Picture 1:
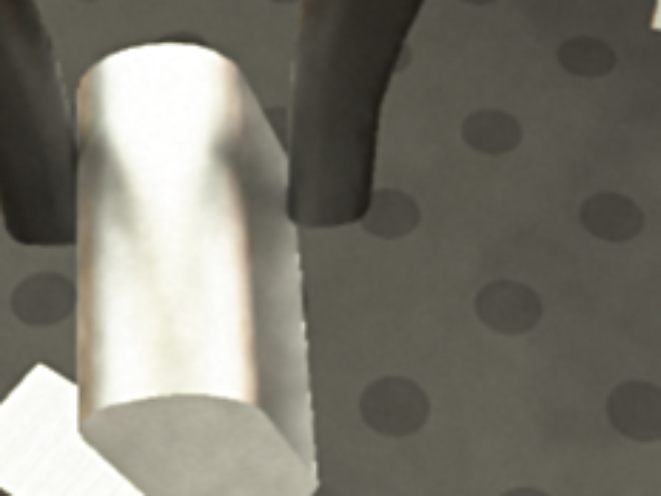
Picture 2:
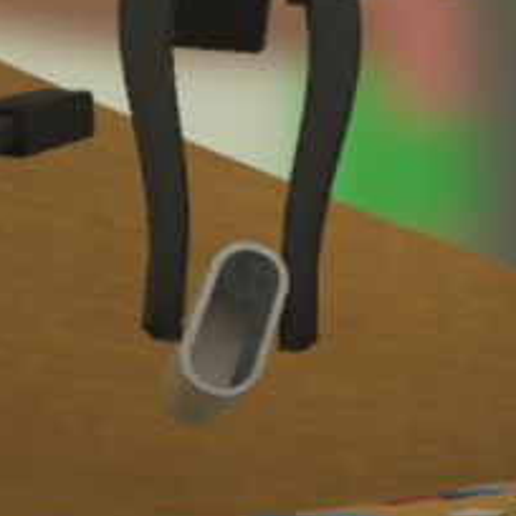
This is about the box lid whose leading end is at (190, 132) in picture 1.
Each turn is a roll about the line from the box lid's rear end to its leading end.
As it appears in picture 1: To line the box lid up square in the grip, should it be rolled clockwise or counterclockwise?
Clockwise
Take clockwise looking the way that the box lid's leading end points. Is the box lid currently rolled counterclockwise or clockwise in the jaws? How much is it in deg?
15.1° counterclockwise
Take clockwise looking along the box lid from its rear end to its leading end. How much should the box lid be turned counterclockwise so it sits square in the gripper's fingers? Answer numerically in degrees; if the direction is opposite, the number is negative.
-15.1
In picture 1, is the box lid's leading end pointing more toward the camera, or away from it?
Away
